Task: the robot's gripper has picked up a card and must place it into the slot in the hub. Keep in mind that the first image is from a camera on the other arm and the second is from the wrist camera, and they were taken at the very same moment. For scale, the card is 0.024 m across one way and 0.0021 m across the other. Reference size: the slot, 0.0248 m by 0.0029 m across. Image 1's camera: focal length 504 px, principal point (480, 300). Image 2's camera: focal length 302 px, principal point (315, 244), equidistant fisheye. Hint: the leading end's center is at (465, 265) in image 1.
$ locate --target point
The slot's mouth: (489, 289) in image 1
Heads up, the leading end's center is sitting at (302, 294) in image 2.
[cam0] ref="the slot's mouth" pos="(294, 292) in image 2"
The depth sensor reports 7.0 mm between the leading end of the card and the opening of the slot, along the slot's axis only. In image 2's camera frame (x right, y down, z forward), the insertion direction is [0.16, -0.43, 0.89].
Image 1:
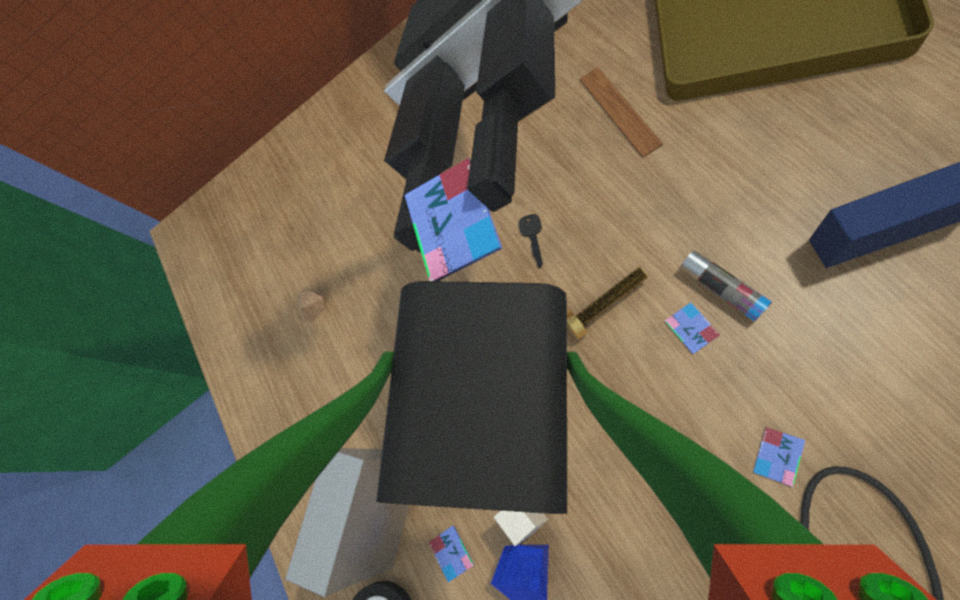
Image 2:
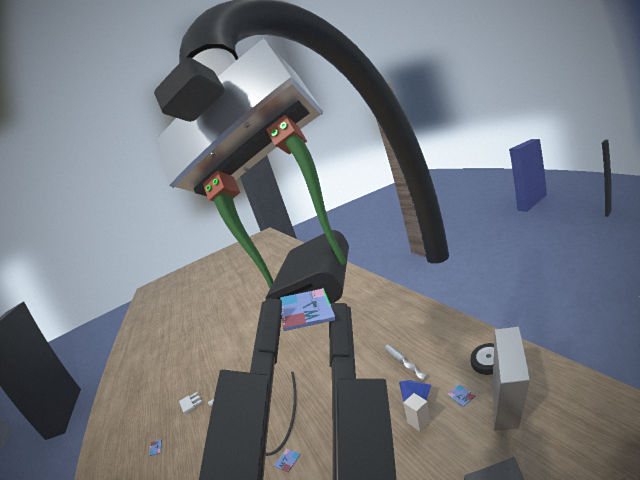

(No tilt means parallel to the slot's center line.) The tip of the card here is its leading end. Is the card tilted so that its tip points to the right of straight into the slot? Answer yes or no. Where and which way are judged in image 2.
no
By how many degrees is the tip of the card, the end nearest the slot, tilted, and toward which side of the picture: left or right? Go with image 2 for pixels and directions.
13° to the left
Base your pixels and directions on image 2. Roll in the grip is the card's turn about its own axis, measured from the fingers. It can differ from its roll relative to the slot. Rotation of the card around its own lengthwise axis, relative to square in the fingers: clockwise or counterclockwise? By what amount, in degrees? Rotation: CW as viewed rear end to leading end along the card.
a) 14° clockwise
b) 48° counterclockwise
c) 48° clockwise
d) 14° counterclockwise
d
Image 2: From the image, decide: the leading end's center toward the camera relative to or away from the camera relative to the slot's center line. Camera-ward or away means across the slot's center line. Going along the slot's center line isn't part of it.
Toward
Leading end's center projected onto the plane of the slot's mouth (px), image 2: (304, 287)
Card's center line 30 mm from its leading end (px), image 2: (308, 321)
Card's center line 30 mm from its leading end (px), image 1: (439, 183)
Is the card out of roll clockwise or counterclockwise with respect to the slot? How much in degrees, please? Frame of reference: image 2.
Clockwise, 22°
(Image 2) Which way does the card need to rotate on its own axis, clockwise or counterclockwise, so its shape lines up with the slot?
Counterclockwise
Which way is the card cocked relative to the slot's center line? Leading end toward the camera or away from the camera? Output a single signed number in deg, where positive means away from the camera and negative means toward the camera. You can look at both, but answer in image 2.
+15
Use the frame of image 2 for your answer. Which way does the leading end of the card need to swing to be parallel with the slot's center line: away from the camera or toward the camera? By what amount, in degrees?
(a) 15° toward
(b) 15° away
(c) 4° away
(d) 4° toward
a
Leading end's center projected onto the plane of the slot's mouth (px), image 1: (464, 288)
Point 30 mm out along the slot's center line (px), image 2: (281, 326)
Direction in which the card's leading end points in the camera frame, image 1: [0.29, 0.89, -0.36]
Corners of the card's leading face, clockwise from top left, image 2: (280, 297), (323, 288), (324, 291), (281, 300)
